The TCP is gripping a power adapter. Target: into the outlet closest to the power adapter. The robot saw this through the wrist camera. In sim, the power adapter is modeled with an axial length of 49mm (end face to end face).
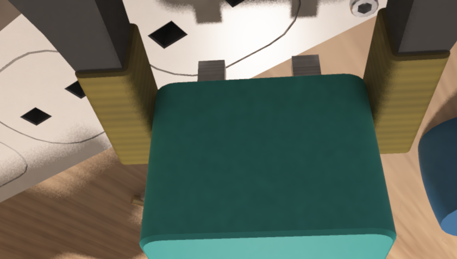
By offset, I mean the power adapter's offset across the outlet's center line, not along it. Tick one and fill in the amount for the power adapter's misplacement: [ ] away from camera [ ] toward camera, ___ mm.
Away from camera, 8.1 mm
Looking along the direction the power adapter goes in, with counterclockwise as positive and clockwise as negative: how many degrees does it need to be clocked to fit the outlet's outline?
33°
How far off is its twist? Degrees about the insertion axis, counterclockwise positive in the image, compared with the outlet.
-33
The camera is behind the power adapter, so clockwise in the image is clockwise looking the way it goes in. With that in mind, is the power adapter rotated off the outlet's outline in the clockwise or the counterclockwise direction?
It's rotated off in the clockwise direction.
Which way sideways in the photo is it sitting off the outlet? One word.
right
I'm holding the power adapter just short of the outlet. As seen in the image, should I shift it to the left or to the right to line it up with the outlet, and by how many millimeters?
To the left, 13.4 mm
